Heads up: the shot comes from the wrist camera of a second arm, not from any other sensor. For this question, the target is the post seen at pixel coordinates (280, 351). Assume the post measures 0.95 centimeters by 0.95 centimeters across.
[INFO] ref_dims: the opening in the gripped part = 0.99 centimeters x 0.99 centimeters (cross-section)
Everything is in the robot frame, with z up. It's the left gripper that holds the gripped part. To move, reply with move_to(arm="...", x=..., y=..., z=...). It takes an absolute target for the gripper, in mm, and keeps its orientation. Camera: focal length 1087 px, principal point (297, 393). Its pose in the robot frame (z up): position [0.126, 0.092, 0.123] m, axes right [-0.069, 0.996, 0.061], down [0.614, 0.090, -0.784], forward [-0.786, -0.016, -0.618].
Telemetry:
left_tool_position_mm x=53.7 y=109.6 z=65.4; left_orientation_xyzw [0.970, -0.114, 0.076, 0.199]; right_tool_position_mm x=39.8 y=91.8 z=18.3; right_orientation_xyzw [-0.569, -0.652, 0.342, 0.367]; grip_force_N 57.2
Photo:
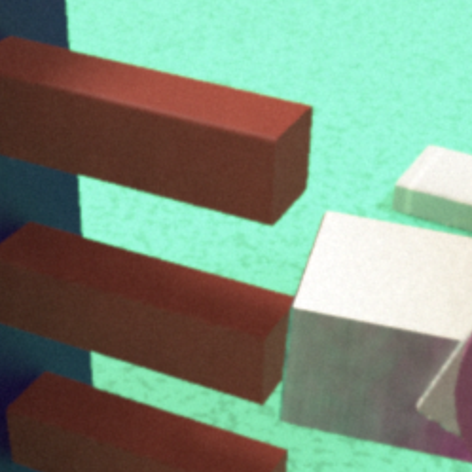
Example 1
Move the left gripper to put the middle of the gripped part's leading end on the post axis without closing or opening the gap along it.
move_to(arm="left", x=36.1, y=115.6, z=47.1)
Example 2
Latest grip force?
57.2 N
